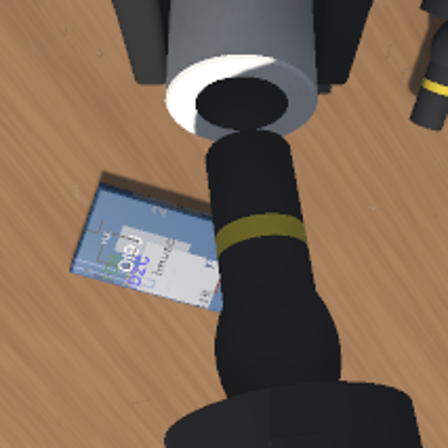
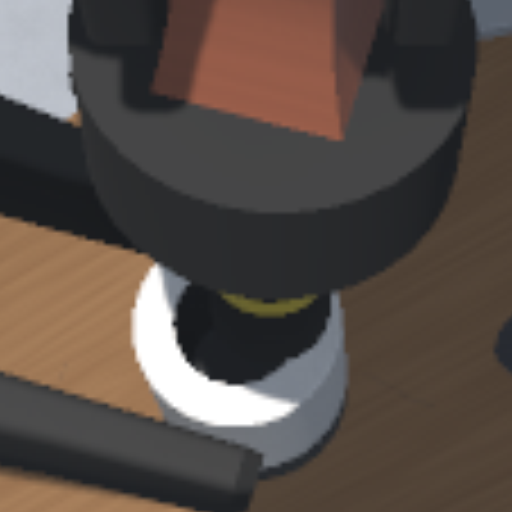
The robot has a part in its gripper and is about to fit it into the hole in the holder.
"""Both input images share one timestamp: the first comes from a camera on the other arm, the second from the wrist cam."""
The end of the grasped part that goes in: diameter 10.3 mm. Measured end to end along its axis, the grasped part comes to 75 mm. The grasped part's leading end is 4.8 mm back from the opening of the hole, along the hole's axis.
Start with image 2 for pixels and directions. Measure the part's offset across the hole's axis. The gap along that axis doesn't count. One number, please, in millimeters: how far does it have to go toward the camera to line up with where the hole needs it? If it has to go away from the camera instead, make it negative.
-0.9 mm

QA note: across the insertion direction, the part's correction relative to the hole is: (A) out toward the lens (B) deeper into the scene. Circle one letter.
B

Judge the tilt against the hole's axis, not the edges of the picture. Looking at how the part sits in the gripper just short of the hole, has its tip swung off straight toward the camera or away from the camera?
Its tip has swung 5° toward the camera.

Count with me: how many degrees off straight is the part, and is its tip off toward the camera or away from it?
5 degrees, toward the camera.

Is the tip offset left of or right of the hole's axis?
Right

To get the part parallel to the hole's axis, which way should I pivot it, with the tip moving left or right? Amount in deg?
5° right

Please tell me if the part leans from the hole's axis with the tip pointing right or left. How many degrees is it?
5° left

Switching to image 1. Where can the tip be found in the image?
[247, 151]

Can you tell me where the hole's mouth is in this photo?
[241, 104]

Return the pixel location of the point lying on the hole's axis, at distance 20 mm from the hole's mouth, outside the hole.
[242, 254]

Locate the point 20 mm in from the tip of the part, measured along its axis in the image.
[271, 307]

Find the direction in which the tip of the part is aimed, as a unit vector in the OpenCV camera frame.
[-0.12, -0.83, 0.54]

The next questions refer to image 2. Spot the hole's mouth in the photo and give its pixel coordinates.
[237, 322]

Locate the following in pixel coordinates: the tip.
[269, 308]

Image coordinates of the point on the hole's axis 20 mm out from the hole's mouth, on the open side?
[219, 253]

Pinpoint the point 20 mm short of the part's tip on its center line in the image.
[270, 209]

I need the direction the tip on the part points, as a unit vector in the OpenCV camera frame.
[-0.01, 0.46, 0.89]

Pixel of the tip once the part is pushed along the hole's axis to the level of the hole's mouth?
[272, 323]

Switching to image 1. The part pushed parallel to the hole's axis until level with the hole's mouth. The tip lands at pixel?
[247, 118]

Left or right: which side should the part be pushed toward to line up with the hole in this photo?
left
